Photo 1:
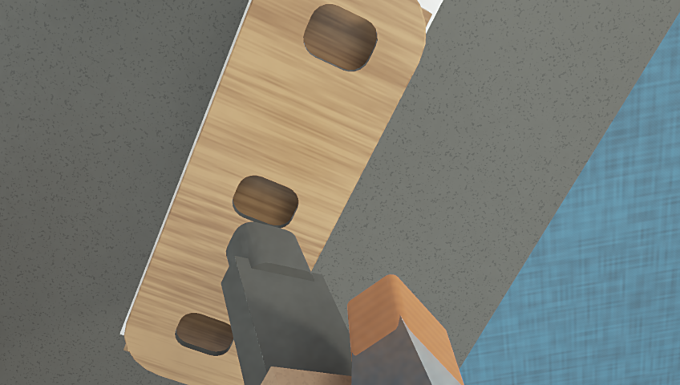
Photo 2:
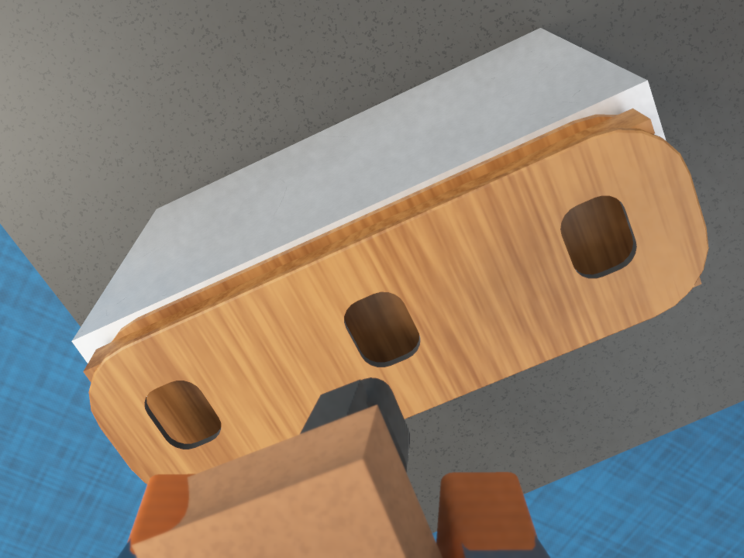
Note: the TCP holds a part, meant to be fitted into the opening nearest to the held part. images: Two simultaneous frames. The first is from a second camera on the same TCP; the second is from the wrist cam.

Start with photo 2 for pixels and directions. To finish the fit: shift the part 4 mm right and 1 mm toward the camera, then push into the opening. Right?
No. Tilt the part's back end 6° right and 17° away from the camera, pivoting on its tip. Then make that move, and push it straight in.
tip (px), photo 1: (261, 245)
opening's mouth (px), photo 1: (265, 202)
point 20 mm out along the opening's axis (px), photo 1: (258, 239)
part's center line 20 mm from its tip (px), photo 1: (283, 308)
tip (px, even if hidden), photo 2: (371, 420)
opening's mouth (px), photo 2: (382, 330)
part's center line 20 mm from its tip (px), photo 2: (359, 464)
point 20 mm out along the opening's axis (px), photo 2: (388, 383)
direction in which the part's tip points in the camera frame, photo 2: [0.09, -0.14, 0.99]
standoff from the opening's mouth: 29 mm
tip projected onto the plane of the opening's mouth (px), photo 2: (365, 337)
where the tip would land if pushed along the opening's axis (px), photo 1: (271, 190)

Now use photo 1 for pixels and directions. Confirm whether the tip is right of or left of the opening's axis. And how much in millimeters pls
1 mm right

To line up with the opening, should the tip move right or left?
left

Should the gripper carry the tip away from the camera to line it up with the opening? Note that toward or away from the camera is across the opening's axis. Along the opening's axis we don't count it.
yes

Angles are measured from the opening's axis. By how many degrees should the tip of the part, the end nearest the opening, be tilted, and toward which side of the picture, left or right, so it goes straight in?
17° to the right

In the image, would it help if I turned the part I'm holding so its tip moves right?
Yes
